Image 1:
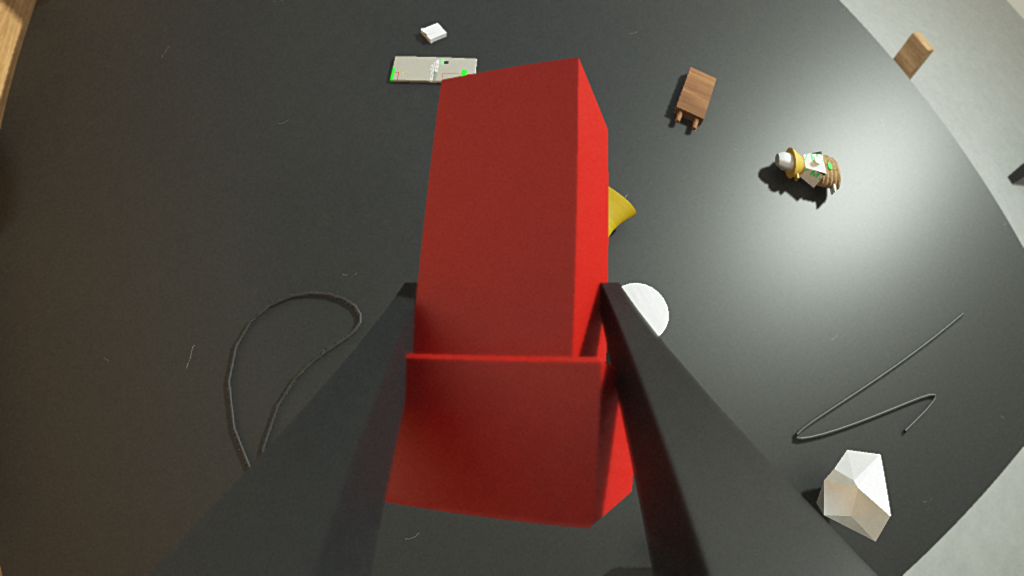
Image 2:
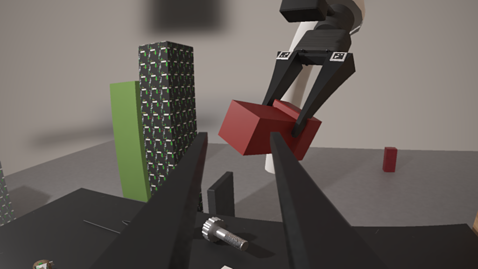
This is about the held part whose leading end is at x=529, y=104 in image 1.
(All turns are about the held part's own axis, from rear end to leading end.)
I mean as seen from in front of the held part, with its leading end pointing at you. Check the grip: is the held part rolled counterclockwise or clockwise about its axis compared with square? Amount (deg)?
clockwise, 19.9 deg
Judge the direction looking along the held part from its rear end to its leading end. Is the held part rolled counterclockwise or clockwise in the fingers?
counterclockwise
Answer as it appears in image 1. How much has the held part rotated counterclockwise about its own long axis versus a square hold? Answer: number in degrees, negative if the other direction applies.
19.9
